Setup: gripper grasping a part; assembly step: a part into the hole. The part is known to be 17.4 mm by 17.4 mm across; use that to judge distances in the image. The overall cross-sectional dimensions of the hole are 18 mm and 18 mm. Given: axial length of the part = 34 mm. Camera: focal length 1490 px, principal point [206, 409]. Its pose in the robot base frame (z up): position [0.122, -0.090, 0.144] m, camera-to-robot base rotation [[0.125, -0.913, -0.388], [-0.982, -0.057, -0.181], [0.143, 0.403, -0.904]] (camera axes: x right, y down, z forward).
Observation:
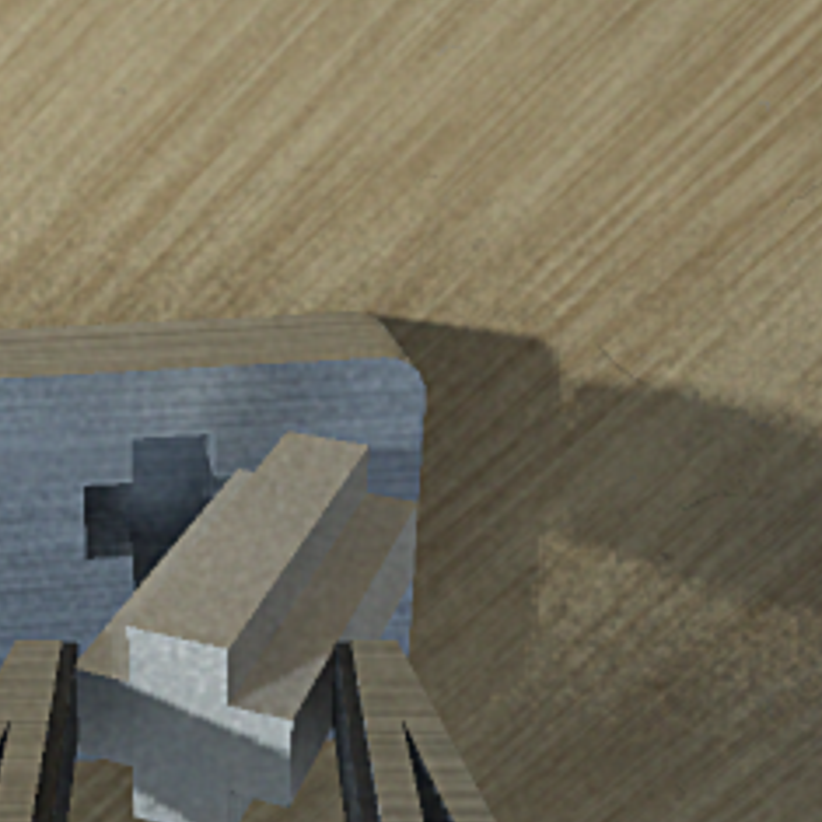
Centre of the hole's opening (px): [173, 516]
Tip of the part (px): [325, 522]
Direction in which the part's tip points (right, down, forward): [0.38, -0.40, 0.84]
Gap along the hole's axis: 13 mm
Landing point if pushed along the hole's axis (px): [297, 461]
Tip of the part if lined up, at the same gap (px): [190, 581]
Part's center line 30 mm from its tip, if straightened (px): [411, 711]

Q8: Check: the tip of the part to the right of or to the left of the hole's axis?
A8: Right

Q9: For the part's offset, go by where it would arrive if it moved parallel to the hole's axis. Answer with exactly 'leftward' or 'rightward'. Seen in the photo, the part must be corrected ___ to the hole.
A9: leftward

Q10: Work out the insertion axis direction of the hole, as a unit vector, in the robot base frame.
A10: [0.00, 0.00, -1.00]

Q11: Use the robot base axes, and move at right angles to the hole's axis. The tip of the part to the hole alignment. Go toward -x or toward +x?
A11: -x

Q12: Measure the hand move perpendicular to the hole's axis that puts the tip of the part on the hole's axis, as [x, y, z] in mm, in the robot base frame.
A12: [-6.9, 11.9, 0.0]

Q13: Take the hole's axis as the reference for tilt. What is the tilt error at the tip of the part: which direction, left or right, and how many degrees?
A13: Right, 29°

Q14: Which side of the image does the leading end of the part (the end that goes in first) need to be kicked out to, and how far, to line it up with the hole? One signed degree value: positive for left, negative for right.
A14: 29°

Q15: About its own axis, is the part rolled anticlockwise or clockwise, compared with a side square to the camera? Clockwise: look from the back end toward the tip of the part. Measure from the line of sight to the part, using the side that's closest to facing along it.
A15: Anticlockwise
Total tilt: 31°
